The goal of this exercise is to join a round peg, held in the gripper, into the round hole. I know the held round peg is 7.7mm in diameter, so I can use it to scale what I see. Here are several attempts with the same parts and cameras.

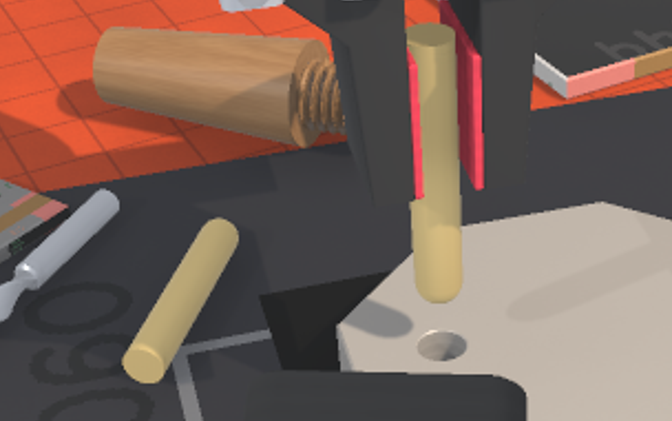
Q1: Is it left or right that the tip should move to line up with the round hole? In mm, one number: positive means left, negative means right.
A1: 0.0
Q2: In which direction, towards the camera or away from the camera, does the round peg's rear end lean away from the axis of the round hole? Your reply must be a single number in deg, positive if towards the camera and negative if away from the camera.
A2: 0

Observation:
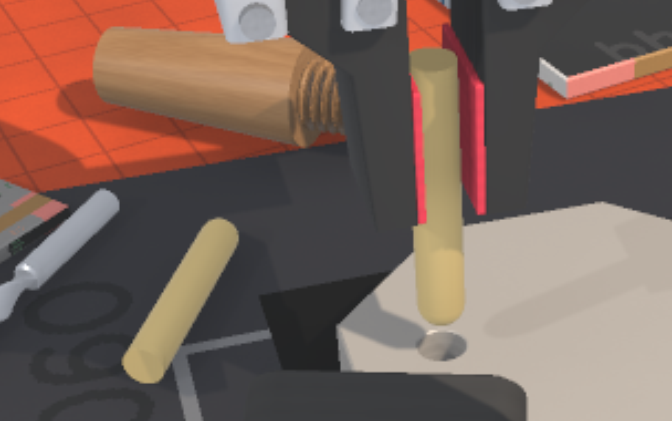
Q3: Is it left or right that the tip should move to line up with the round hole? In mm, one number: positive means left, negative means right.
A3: 0.2
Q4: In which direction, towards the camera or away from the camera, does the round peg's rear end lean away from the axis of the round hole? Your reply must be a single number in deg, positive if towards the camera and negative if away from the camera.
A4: 0

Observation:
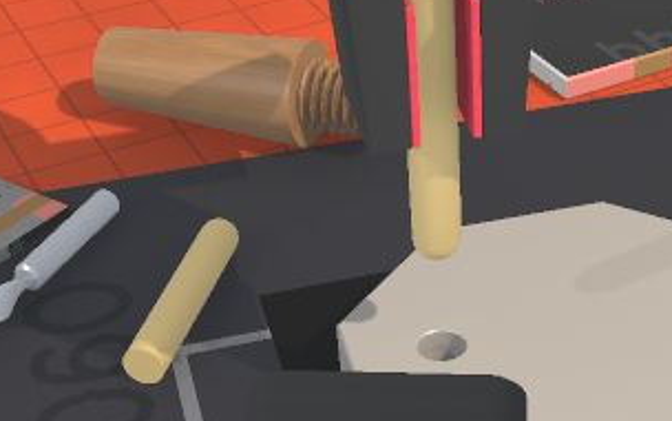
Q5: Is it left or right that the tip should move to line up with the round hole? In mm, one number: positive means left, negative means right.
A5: 0.0
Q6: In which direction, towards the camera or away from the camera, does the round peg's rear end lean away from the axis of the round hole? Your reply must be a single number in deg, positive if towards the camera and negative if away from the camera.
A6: 0

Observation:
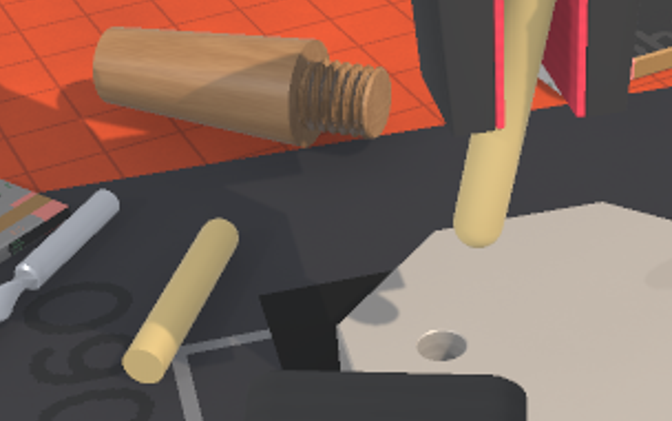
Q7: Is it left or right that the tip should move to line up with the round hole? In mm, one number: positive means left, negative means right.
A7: 5.6
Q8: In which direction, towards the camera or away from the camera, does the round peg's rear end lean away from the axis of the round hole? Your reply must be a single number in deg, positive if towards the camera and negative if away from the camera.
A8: -3

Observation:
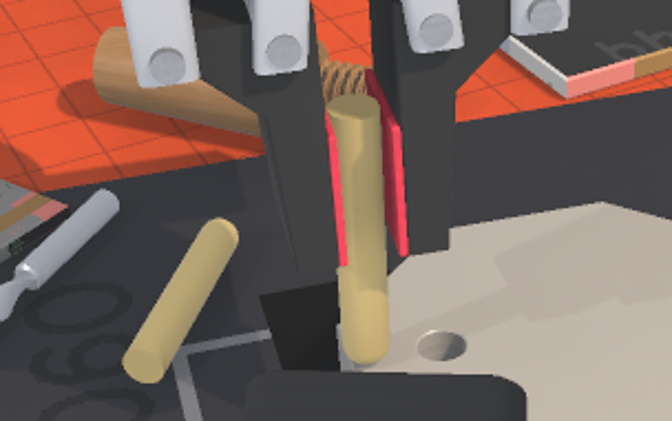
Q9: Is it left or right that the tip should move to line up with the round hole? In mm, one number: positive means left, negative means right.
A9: -12.2
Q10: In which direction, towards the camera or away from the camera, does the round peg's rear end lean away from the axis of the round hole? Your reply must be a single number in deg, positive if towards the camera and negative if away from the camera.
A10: 0

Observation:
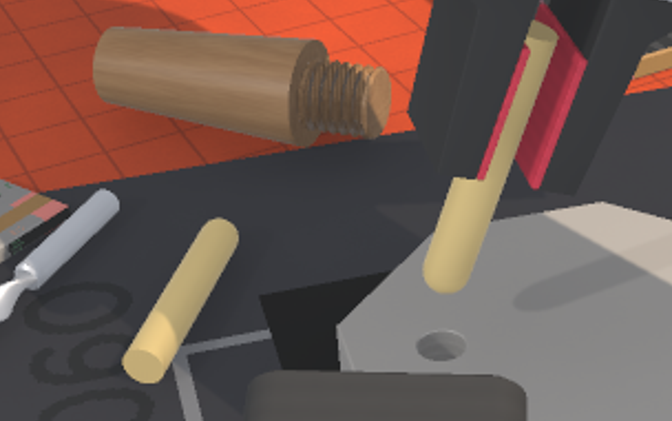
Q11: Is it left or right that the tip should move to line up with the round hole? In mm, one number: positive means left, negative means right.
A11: 0.1
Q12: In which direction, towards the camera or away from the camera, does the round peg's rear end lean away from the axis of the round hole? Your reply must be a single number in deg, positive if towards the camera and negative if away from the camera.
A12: -4

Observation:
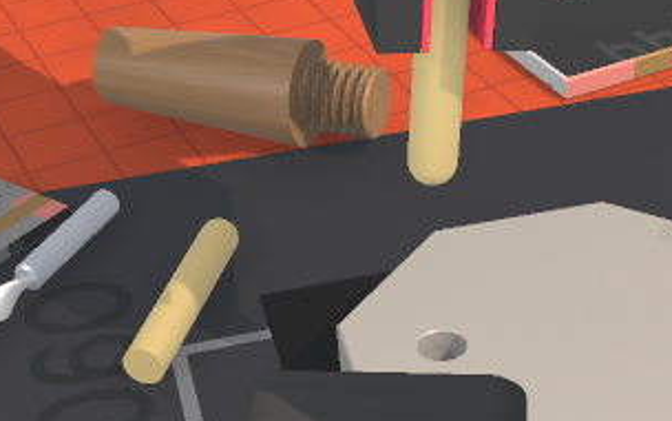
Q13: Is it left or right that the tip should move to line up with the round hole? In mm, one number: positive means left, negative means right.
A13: -0.5
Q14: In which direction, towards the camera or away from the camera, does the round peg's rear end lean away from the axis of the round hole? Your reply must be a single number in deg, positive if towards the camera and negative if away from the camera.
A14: -4

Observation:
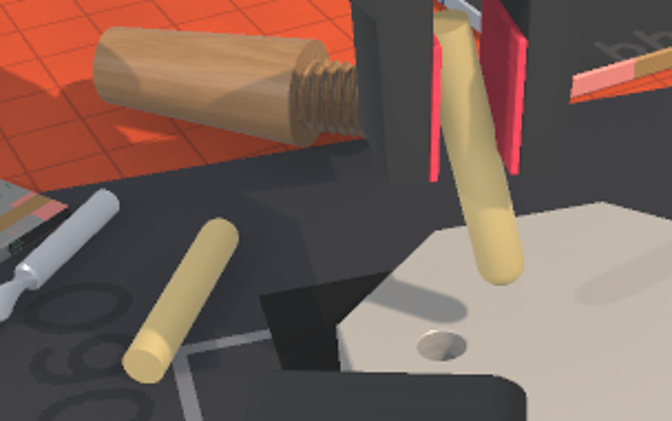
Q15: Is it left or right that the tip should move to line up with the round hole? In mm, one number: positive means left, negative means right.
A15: 10.6
